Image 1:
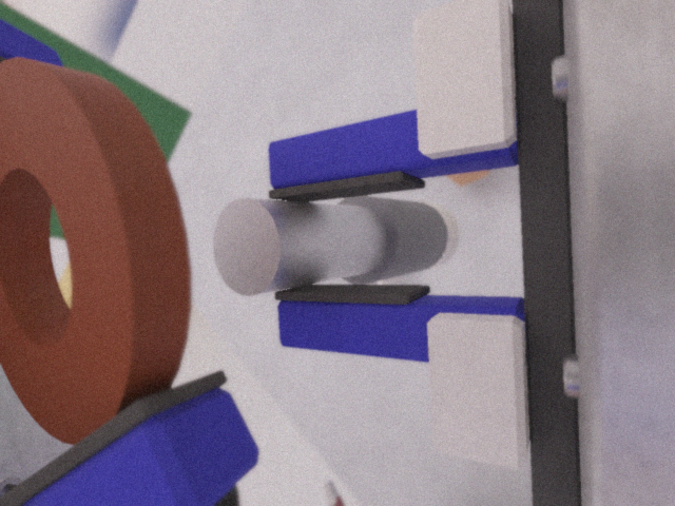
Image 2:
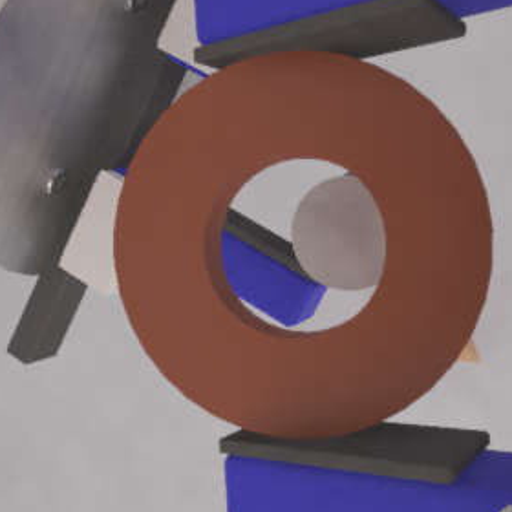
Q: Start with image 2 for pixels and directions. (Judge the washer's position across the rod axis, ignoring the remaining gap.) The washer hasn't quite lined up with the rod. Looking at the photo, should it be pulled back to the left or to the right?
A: It should be pulled back to the right.

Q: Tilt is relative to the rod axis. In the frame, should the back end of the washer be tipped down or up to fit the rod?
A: down
